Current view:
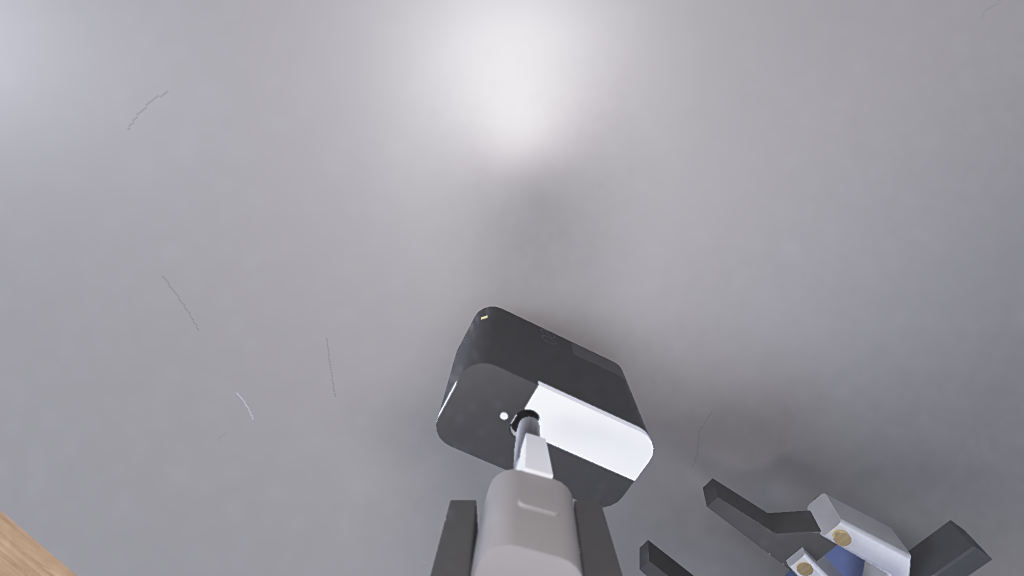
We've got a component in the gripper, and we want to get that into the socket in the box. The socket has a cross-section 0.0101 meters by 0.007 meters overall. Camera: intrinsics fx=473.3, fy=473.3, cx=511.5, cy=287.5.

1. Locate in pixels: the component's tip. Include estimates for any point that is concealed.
(527, 430)
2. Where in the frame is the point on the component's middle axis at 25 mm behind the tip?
(526, 485)
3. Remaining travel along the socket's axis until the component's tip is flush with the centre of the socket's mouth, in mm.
4.5 mm
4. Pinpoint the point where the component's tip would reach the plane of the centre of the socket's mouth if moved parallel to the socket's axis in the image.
(527, 421)
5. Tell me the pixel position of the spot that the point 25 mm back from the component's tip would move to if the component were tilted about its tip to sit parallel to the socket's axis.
(529, 499)
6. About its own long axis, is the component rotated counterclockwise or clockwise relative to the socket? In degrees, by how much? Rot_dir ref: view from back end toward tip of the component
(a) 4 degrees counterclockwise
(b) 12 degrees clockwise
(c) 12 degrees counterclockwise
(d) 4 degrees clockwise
c
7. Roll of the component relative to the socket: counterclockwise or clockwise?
counterclockwise
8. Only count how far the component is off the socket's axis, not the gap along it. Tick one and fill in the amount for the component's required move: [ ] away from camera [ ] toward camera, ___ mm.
Away from camera, 1.3 mm
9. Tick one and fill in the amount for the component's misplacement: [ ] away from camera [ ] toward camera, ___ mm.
Toward camera, 1.3 mm
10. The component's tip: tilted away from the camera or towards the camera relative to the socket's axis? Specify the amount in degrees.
9 degrees away
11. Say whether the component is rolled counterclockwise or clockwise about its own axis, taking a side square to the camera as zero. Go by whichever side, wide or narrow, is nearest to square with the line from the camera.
clockwise
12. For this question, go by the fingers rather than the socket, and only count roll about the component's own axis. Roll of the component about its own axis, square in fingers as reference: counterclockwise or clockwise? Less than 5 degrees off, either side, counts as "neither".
clockwise
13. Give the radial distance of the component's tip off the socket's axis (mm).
1.4
